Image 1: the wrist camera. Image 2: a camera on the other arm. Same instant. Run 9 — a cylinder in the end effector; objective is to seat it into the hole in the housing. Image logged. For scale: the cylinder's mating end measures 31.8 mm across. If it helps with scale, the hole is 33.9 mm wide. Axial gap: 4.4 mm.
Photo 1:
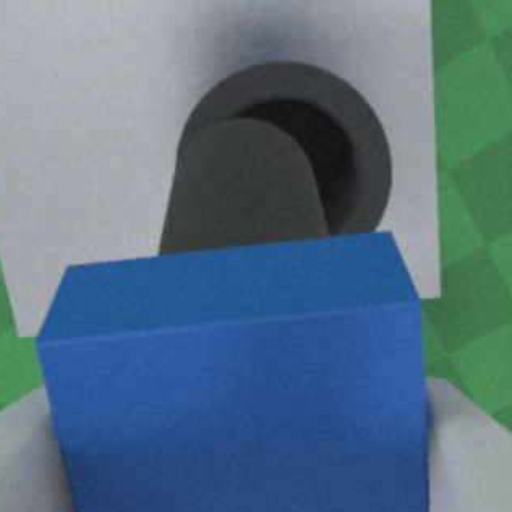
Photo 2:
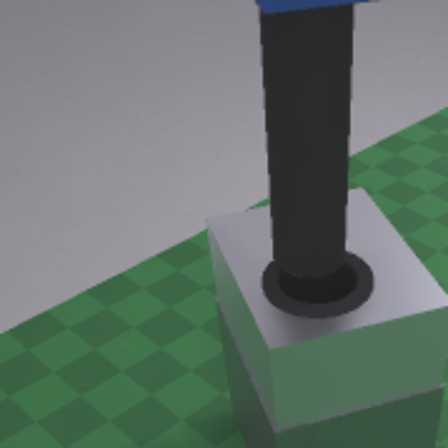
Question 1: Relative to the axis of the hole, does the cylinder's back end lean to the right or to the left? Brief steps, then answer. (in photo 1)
Leading end at (244, 189)
50 mm back along its center line: (245, 260)
If it were straight, that would be at (236, 262)
The difference has a component of 9.6 px to the right
At about 5.44 px/mm, that's 9.6 / 5.44 = 1.8 mm
Its back end leans asin(1.8 / 50) = 2° that way, so its leading end points to the left
=> right
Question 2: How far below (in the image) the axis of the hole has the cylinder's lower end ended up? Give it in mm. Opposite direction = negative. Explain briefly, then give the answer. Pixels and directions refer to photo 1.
Leading end at (244, 189), hole at (284, 177)
Gap along the axis ≈ 4.4 mm
Pushed straight in, it lands at (244, 184)
Its miss has a component of 6.5 px toward the bottom of the picture
Scale that way ≈ 4.39 px/mm
Offset = 6.5 / 4.39 = 1.5 mm
=> 1.5
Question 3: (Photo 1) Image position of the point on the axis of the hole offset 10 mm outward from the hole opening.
(284, 189)
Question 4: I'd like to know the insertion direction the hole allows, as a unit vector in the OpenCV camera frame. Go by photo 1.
[-0.03, -0.49, 0.87]
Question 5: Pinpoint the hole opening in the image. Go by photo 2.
(318, 278)
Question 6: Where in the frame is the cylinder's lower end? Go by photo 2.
(309, 258)
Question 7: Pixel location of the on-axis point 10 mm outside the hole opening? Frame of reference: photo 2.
(317, 258)
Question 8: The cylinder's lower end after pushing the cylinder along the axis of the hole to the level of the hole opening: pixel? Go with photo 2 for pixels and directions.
(309, 267)
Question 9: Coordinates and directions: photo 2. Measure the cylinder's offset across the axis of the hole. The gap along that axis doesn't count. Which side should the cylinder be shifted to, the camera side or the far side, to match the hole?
The camera side, 8.4 mm.
